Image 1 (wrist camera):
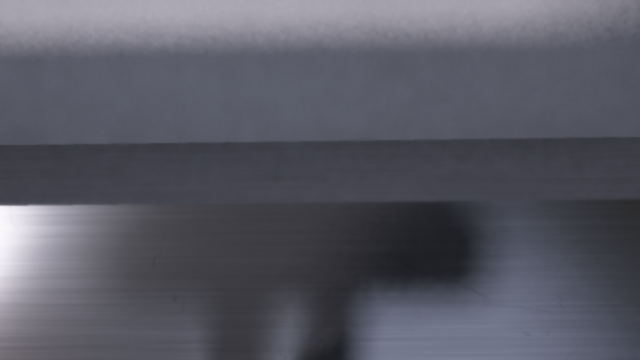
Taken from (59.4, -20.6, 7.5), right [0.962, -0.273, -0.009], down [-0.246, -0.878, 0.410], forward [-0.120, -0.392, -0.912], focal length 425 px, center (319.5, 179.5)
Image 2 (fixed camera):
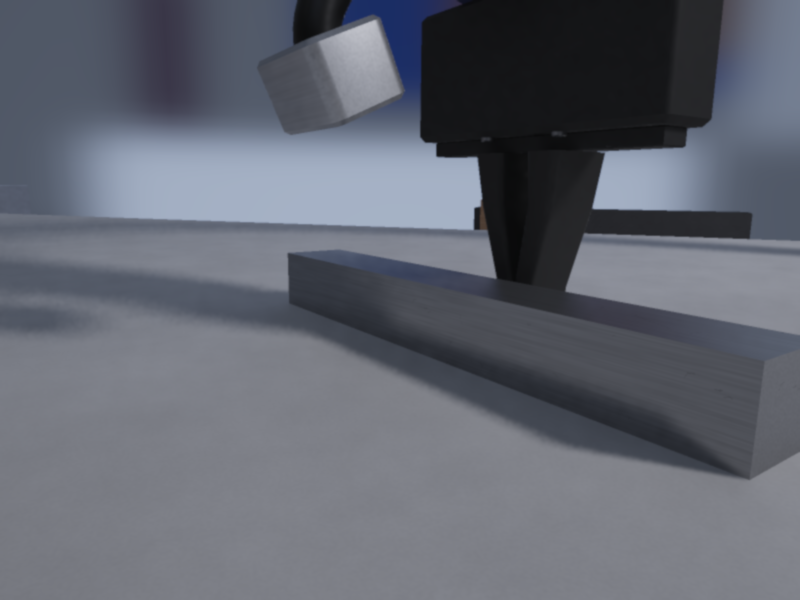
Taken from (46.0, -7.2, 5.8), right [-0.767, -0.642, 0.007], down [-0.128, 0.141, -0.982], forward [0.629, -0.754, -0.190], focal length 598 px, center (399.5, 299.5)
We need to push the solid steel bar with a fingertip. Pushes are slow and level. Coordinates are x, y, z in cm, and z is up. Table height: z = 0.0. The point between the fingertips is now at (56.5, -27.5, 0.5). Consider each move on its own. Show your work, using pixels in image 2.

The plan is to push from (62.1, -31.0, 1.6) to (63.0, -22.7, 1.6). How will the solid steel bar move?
Center of mass: (455, 314)
Path: (459, 272) to (320, 292)
Looking along the push, its line passes 5.1 cm right of the center of mass.
Pushing on the right turns it counterclockwise.
Answer: It slides, and turns counterclockwise by about 25° (seen from above).

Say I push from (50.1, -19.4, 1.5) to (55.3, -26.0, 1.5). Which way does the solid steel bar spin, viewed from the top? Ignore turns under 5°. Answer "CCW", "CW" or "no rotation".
Center of mass: (455, 314)
Path: (622, 391) to (541, 309)
Looking along the push, its line passes 3.0 cm right of the center of mass.
Pushing on the right turns it counterclockwise.
Answer: CCW
